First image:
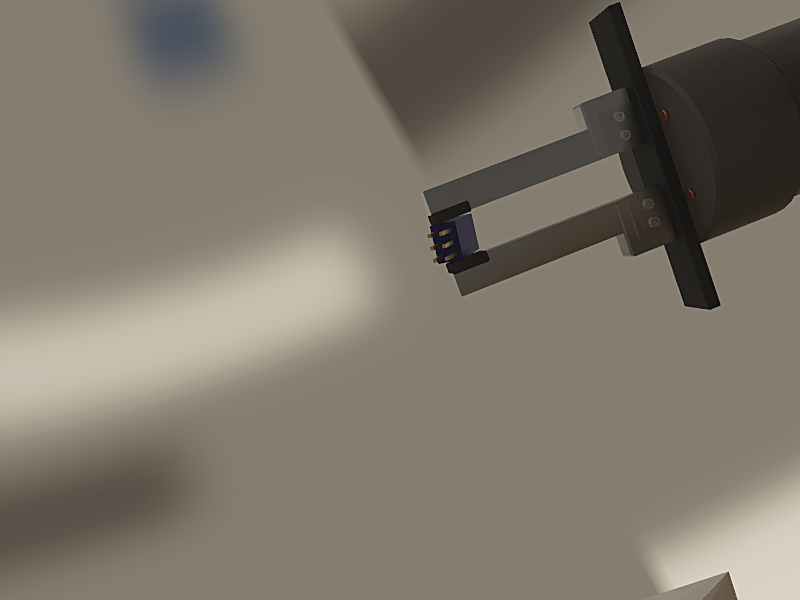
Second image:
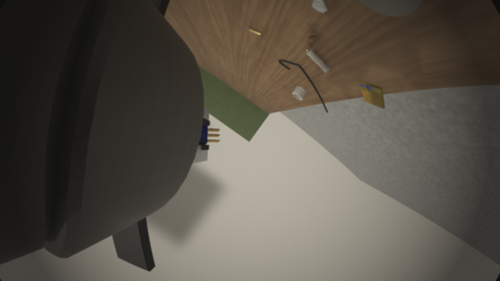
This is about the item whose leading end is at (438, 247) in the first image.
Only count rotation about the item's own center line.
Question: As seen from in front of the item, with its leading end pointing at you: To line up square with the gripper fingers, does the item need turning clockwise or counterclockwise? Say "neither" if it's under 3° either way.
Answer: counterclockwise
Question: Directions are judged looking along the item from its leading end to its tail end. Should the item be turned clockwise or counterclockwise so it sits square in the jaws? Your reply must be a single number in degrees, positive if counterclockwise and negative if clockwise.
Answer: 8
